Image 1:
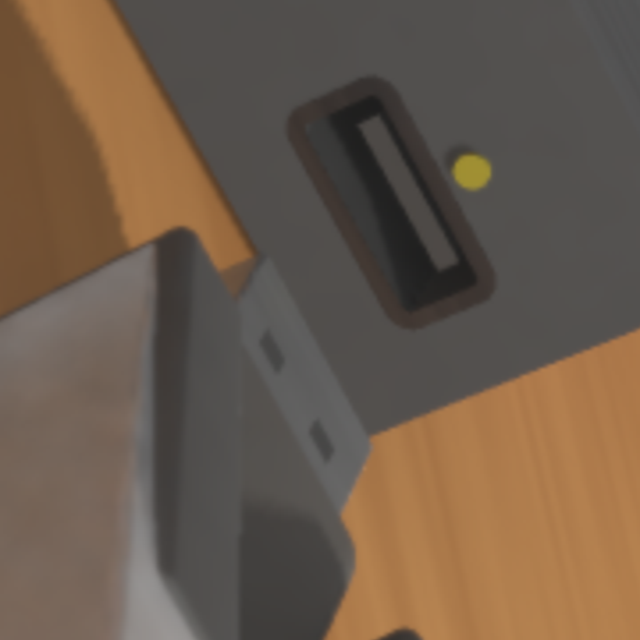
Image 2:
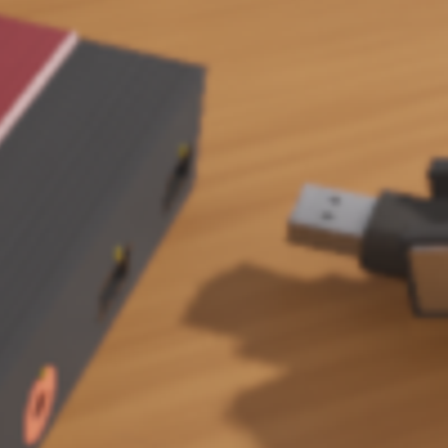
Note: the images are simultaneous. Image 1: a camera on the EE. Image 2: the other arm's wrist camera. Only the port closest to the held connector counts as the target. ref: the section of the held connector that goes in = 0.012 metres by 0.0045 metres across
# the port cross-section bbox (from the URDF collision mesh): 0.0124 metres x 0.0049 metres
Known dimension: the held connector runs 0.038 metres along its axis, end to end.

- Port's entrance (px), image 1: (391, 205)
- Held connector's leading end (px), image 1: (284, 365)
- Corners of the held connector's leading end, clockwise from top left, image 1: (191, 281), (267, 249), (375, 447), (300, 477)
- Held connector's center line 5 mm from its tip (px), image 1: (261, 406)
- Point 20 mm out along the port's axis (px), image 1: (298, 351)
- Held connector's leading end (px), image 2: (294, 213)
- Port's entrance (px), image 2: (177, 178)
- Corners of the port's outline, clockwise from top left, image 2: (190, 147), (187, 173), (165, 210), (167, 184)
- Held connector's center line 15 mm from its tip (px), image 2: (389, 232)
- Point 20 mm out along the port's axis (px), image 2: (299, 208)
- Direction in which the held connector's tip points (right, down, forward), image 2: [-0.93, -0.17, 0.32]
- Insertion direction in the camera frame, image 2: [-0.92, -0.21, 0.32]
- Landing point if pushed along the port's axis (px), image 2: (178, 184)
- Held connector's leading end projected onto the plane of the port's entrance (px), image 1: (374, 223)
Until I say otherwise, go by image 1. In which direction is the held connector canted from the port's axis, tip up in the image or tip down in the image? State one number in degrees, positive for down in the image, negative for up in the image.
0
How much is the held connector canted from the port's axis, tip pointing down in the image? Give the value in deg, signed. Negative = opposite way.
0
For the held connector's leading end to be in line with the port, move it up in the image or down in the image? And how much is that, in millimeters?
Up, 1.2 mm
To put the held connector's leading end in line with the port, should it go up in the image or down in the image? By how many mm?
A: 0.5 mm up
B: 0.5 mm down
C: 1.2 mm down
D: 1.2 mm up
D
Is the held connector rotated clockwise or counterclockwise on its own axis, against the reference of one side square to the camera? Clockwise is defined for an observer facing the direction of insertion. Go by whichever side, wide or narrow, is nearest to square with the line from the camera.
Clockwise
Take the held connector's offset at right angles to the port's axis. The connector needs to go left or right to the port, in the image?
Right
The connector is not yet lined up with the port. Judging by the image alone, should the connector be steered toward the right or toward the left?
Toward the right
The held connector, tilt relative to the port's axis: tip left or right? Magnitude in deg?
Left, 2°
